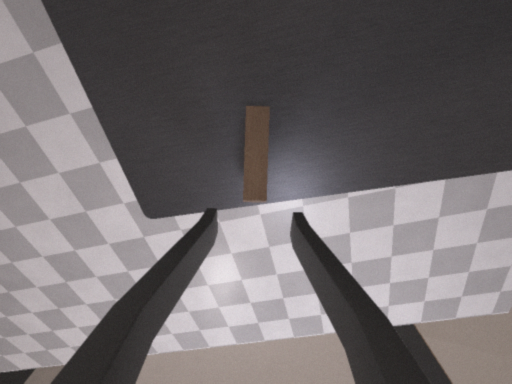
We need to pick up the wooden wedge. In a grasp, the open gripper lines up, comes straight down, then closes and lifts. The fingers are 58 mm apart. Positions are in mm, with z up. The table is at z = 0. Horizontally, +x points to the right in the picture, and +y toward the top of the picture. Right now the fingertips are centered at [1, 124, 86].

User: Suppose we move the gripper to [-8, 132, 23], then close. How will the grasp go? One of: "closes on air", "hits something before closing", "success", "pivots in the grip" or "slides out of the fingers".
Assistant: success
